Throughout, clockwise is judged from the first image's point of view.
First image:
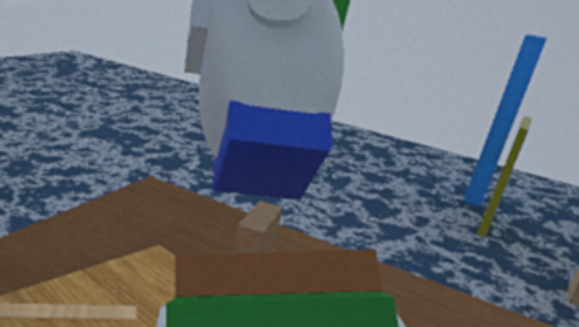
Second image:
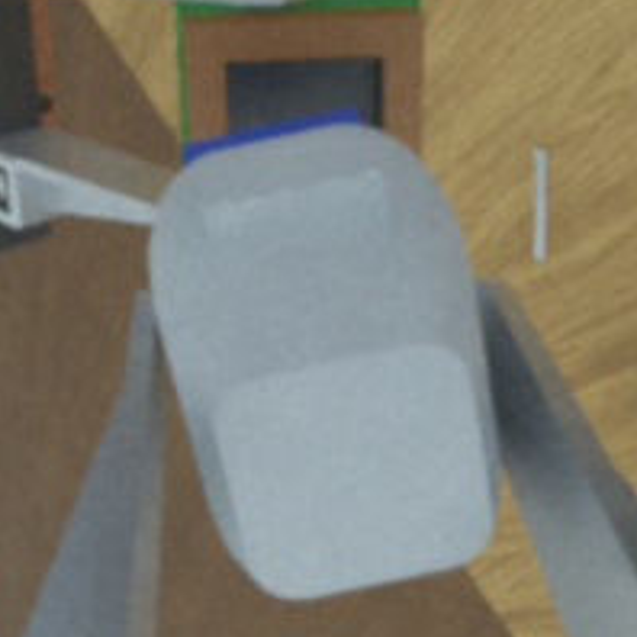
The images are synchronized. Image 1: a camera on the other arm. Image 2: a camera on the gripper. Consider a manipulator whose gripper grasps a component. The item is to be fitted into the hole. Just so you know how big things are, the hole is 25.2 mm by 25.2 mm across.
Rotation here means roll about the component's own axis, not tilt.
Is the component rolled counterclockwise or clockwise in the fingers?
clockwise
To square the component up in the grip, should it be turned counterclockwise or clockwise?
counterclockwise
